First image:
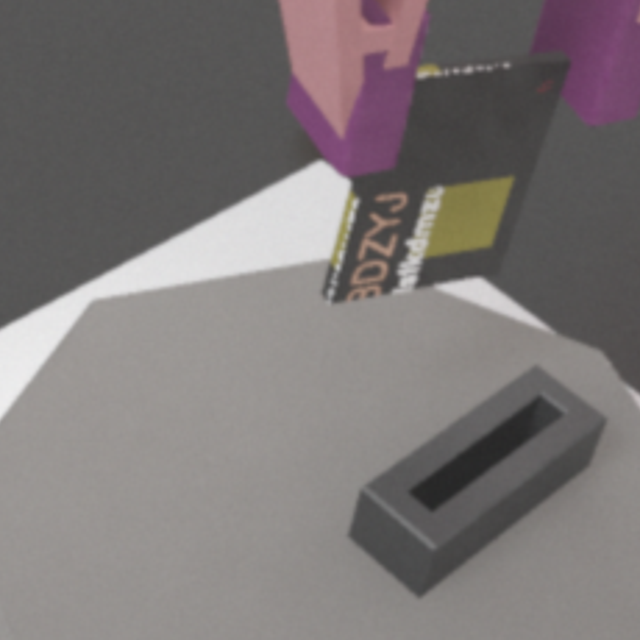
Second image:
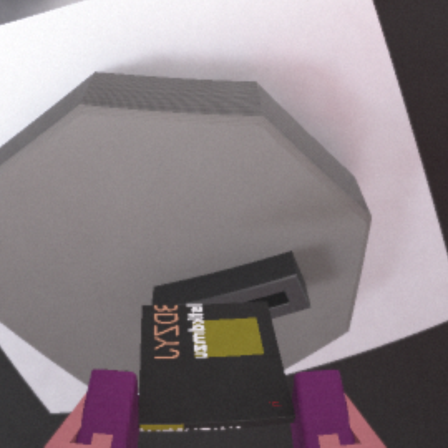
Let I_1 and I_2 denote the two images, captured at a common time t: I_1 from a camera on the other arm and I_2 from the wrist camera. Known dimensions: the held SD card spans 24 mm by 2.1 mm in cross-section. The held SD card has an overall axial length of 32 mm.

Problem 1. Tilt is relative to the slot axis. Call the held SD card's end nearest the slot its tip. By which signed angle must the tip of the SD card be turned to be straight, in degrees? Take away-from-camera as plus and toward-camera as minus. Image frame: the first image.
+4°
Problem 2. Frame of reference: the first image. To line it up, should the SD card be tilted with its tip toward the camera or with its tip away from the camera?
Tilt it 4° with its tip away from the camera.
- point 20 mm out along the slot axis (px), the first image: (527, 334)
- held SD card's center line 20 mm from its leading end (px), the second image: (212, 376)
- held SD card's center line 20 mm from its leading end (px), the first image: (452, 152)
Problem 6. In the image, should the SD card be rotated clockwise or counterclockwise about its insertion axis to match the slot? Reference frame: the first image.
counterclockwise
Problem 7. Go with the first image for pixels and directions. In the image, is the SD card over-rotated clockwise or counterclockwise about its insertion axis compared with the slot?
clockwise
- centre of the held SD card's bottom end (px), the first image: (411, 284)
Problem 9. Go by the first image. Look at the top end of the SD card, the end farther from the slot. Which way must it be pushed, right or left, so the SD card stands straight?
Left
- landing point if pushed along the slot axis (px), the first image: (388, 371)
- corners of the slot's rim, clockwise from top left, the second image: (173, 319), (284, 291), (289, 303), (179, 330)
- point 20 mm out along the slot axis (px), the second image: (234, 373)
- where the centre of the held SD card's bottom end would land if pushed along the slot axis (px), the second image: (204, 262)
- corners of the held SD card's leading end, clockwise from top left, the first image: (320, 294), (489, 264), (498, 275), (328, 306)
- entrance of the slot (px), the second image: (231, 312)
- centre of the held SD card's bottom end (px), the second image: (204, 307)
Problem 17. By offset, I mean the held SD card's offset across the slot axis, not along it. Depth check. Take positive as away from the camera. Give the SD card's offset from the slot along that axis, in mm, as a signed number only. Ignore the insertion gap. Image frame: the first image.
+8
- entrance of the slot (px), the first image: (489, 449)
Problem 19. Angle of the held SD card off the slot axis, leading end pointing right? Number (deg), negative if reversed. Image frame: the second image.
-4
